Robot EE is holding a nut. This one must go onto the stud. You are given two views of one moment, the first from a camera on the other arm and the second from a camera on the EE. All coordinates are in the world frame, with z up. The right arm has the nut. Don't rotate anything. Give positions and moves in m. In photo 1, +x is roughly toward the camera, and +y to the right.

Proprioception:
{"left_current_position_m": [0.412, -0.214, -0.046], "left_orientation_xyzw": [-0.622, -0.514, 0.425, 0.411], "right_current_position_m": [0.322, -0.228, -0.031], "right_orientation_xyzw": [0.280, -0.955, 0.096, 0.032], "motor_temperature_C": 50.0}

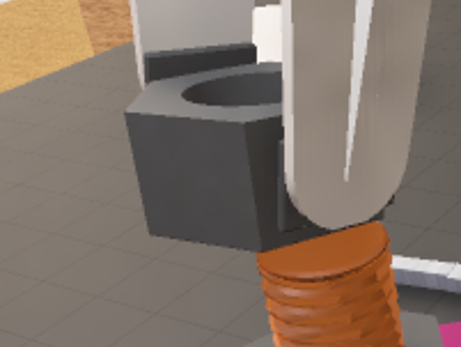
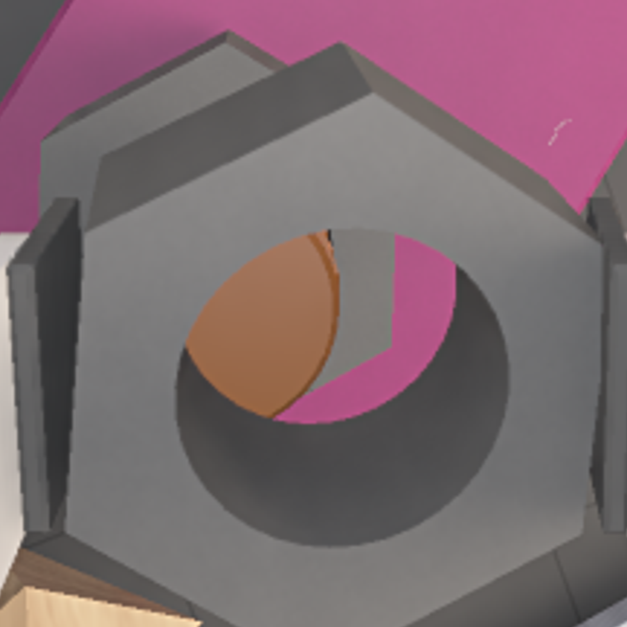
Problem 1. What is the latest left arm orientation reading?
[-0.622, -0.514, 0.425, 0.411]
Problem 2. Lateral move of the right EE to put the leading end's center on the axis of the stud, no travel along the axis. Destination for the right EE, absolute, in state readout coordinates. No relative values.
[0.328, -0.220, -0.031]
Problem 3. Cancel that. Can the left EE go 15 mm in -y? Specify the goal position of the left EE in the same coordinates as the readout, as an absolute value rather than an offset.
[0.412, -0.229, -0.046]
